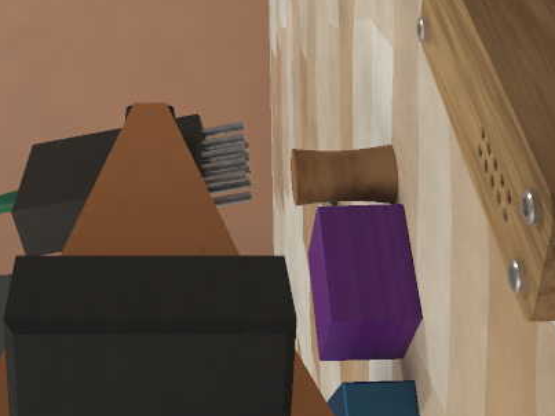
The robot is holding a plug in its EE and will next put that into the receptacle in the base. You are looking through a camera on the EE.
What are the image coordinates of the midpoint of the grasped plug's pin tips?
[247, 159]

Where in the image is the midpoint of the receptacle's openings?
[493, 173]

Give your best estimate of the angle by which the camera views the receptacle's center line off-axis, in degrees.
74°

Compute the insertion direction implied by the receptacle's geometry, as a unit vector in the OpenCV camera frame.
[1.00, -0.04, -0.03]

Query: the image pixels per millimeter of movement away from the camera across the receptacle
1.9

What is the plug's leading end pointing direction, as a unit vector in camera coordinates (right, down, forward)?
[0.97, -0.20, -0.14]

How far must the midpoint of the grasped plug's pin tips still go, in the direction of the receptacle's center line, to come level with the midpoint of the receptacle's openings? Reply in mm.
37.2 mm

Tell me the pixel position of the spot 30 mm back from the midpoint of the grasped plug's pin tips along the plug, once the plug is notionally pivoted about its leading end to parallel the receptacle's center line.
[43, 166]

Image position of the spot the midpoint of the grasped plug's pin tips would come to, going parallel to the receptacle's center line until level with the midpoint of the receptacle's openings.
[503, 151]

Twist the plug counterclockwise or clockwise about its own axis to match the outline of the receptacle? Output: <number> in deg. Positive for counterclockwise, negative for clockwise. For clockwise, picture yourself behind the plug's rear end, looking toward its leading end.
-11

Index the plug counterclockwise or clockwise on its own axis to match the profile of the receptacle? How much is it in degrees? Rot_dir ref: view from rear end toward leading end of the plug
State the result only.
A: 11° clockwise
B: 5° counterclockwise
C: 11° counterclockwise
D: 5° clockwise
A

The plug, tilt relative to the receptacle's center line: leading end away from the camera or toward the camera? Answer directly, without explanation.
Toward

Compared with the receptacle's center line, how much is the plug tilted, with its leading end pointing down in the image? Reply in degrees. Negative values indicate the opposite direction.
-8

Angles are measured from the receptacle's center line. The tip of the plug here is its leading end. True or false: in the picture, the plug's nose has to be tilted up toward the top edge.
False

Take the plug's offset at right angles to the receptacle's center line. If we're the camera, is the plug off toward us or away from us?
toward us

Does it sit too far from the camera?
No.

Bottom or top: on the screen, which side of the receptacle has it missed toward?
top

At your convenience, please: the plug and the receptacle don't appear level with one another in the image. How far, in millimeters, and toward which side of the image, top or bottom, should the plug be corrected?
Toward the bottom, 3.2 mm

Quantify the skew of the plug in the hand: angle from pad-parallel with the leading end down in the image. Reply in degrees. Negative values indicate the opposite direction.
-14
